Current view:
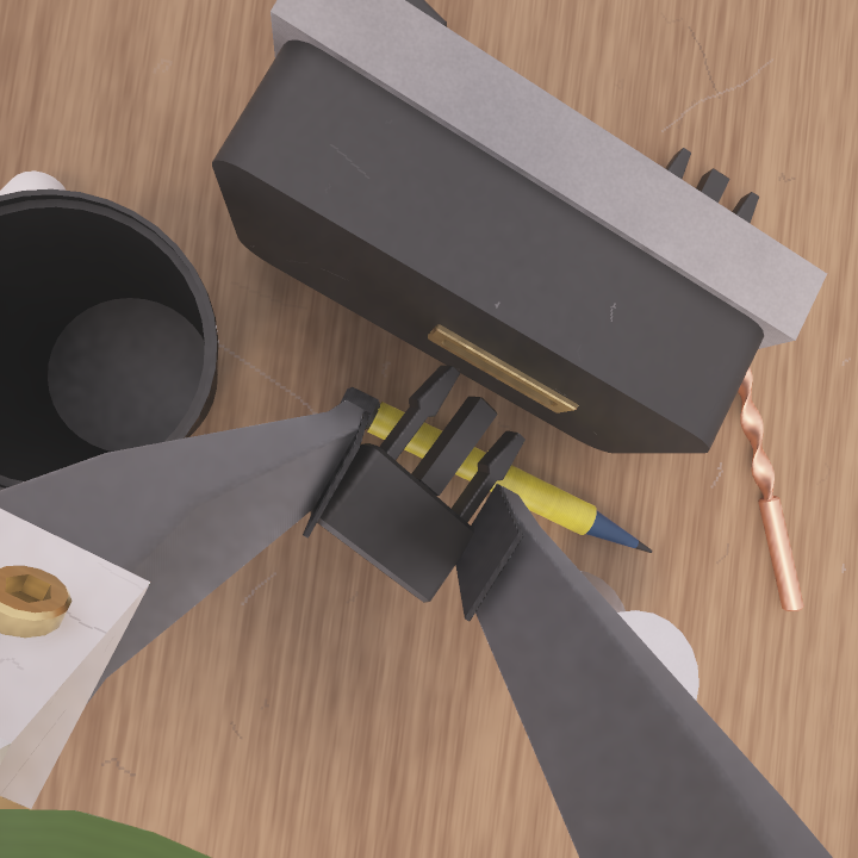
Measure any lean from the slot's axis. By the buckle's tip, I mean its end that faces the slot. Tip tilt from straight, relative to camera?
7° away from the camera.

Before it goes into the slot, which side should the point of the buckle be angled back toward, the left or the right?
It should be angled back toward the left.
